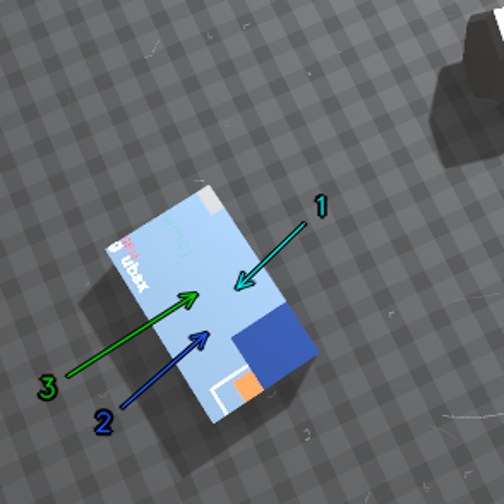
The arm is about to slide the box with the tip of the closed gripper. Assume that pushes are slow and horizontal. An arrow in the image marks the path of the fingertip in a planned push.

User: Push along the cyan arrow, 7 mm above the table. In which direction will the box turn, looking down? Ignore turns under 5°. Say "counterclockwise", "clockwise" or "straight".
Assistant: straight
